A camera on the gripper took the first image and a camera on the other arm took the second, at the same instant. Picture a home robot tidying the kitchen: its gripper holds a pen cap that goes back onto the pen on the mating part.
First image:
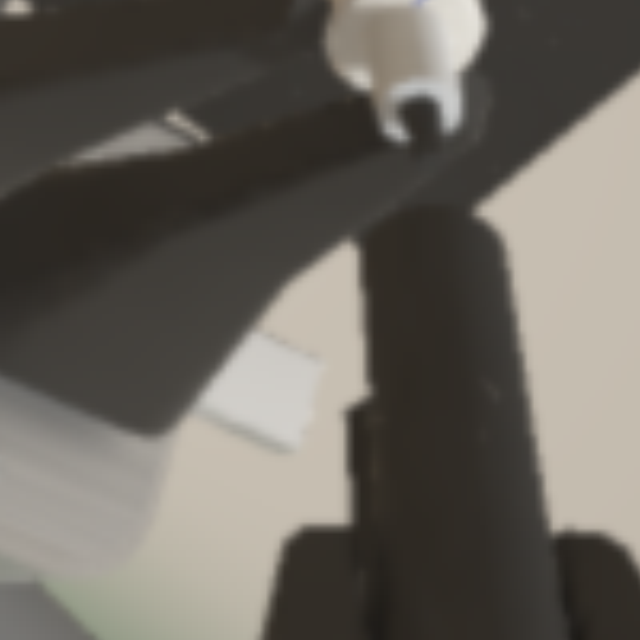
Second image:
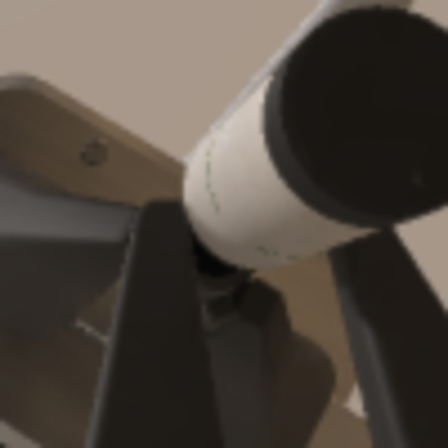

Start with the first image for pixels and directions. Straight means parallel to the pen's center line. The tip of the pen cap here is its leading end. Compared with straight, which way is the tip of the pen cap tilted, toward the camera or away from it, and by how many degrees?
Away from the camera, 3°
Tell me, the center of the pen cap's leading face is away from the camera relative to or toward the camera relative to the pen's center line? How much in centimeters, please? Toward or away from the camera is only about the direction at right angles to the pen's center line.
0.05 cm away
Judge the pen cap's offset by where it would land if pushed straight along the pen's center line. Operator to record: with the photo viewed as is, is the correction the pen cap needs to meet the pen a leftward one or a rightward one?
Rightward
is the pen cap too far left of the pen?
yes
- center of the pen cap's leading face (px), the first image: (432, 258)
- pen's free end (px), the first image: (431, 163)
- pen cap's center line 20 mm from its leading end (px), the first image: (457, 476)
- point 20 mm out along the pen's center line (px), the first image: (474, 369)
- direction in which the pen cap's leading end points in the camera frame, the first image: [0.09, -0.57, 0.82]
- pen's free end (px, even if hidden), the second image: (224, 215)
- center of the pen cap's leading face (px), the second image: (214, 238)
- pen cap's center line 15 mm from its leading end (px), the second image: (202, 252)
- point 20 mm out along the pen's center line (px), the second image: (192, 235)
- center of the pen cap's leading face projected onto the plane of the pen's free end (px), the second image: (230, 229)
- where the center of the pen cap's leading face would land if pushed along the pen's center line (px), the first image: (415, 172)
